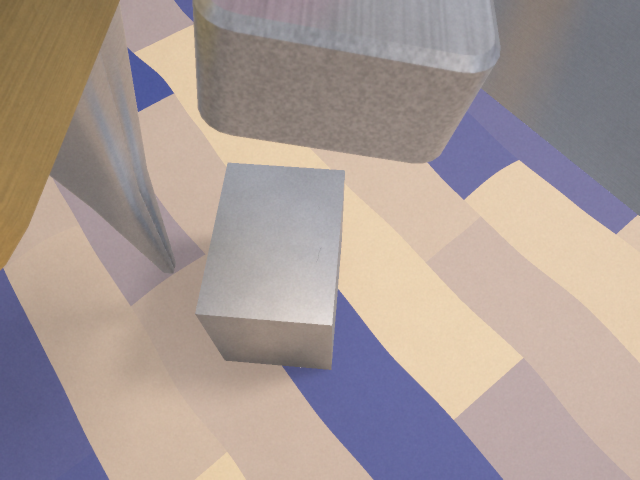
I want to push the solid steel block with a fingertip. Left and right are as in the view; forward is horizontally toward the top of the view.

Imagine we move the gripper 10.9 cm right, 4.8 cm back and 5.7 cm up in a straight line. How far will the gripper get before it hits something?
About 2.1 cm
